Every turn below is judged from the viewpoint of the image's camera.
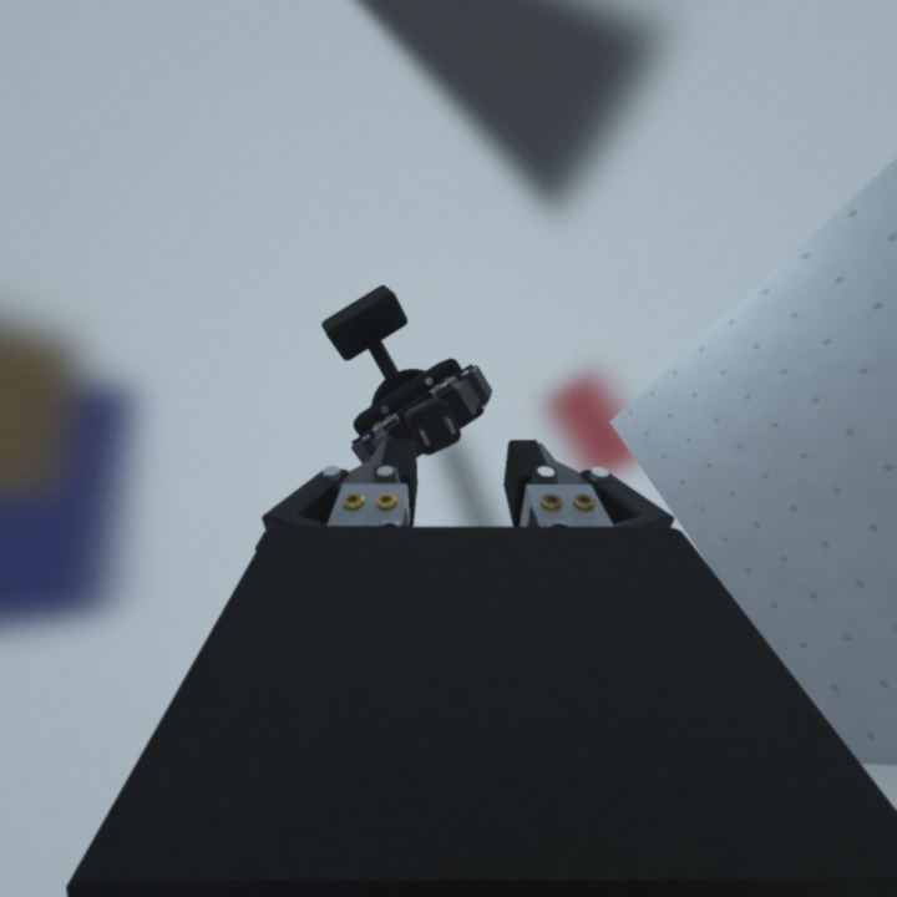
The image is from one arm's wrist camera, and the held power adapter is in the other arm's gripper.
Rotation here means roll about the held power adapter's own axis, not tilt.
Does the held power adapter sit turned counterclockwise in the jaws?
no
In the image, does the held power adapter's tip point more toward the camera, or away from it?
toward
